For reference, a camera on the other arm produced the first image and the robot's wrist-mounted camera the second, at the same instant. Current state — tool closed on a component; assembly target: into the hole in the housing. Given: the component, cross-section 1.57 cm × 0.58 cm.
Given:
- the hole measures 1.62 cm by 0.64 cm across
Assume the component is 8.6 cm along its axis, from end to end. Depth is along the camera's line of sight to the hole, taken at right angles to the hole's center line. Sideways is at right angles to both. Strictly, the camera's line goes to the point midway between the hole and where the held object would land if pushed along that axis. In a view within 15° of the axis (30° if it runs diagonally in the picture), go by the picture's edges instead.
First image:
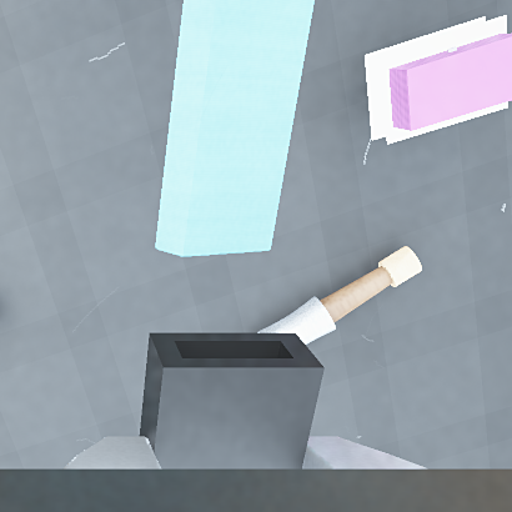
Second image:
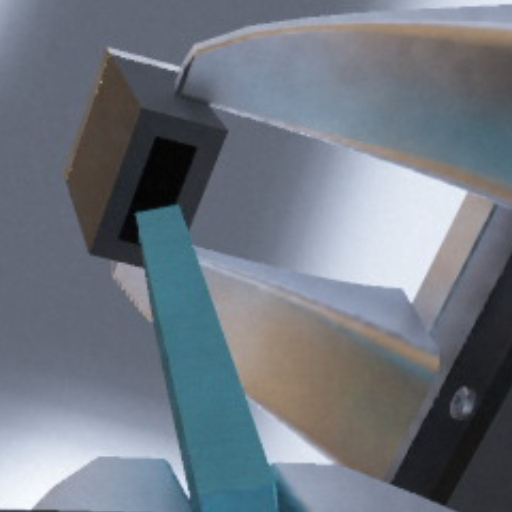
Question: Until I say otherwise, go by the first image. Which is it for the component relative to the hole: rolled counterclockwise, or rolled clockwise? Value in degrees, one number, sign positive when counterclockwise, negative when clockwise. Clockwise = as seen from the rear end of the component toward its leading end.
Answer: 28

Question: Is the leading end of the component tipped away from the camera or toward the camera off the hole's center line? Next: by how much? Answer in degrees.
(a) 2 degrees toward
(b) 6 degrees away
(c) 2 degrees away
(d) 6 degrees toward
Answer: d

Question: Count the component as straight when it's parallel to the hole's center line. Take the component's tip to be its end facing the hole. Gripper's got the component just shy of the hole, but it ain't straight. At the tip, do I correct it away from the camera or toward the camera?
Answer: Away

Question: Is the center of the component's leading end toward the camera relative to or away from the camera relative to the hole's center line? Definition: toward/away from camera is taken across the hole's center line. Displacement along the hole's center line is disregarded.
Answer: toward

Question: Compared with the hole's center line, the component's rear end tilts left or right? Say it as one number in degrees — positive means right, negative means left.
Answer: 1

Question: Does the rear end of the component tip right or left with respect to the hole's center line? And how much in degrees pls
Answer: right, 1 degree

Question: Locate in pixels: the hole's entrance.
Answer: (232, 349)

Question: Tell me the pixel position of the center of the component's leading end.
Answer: (213, 250)

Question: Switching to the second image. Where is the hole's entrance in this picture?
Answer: (156, 194)

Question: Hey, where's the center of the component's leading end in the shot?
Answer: (165, 262)

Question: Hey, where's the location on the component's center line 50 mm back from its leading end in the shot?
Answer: (202, 401)

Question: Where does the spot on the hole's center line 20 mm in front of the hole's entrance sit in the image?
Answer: (180, 240)

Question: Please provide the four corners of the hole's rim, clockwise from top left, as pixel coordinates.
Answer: (155, 135), (198, 147), (158, 250), (117, 239)

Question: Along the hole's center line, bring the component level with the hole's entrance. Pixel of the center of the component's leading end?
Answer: (148, 226)

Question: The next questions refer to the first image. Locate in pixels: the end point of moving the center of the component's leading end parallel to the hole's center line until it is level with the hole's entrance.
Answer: (199, 351)

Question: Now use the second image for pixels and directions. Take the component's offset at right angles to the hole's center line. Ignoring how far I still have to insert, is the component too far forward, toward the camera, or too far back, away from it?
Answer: It's too far back.

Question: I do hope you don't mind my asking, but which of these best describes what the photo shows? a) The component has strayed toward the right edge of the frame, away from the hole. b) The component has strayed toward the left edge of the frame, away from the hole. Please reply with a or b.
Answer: b

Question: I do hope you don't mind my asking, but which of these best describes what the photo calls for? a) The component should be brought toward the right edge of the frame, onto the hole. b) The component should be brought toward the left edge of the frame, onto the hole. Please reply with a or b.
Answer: a
